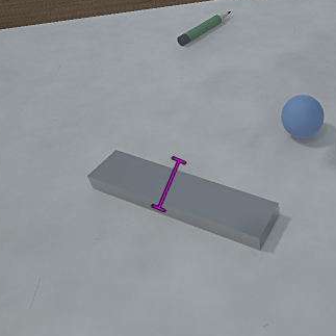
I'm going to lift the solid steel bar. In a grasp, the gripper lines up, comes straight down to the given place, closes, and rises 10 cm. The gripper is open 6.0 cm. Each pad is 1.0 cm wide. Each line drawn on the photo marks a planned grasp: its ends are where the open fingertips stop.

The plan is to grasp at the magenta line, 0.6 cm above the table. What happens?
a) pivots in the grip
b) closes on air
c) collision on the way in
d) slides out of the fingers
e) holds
c
